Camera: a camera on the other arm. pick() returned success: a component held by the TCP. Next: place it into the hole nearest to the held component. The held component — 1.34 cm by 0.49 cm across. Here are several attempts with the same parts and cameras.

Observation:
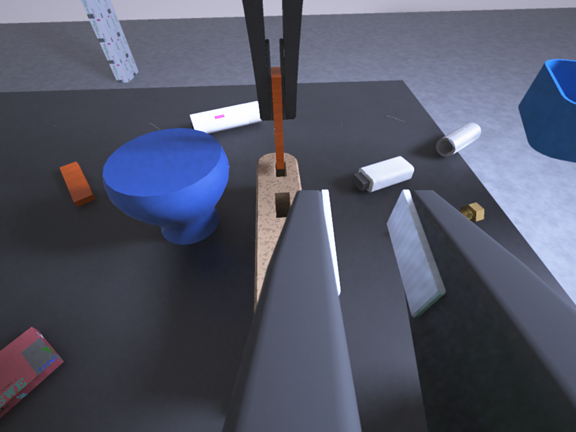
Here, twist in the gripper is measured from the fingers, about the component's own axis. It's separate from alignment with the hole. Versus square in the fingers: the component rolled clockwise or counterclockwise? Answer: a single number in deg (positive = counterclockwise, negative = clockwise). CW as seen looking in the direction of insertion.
0

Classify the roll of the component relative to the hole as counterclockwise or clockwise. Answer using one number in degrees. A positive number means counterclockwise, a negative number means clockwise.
0

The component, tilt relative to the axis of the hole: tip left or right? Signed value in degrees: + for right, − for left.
0

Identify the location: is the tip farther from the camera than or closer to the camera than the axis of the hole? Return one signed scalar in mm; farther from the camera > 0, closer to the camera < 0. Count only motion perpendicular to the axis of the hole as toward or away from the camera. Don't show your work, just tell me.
0.0

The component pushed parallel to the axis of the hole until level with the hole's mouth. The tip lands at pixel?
(280, 168)

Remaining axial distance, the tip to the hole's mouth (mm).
5.2 mm

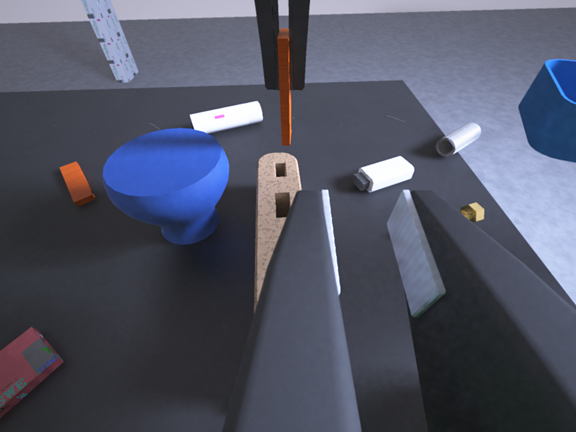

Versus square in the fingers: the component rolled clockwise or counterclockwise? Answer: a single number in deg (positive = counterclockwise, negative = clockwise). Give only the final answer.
0

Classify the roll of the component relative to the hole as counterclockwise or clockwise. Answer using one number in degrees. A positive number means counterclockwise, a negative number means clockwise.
-7

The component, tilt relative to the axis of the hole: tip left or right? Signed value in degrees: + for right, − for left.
0

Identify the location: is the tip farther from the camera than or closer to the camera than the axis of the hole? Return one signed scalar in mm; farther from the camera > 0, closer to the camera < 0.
0.1

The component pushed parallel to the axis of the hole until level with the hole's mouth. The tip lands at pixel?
(287, 168)

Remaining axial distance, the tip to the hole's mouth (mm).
22.8 mm

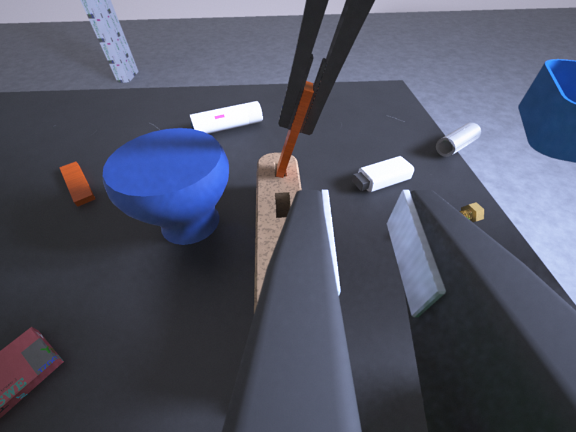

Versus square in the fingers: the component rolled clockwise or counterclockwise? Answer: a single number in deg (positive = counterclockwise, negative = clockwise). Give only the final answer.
0

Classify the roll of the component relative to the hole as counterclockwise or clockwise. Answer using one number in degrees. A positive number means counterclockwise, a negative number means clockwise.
-7

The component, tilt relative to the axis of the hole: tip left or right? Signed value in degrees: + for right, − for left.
-17

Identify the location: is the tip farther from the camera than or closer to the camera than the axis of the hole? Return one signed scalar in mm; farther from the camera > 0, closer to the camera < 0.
-4.0

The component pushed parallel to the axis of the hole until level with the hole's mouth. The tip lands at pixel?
(280, 172)

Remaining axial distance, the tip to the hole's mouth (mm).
1.2 mm
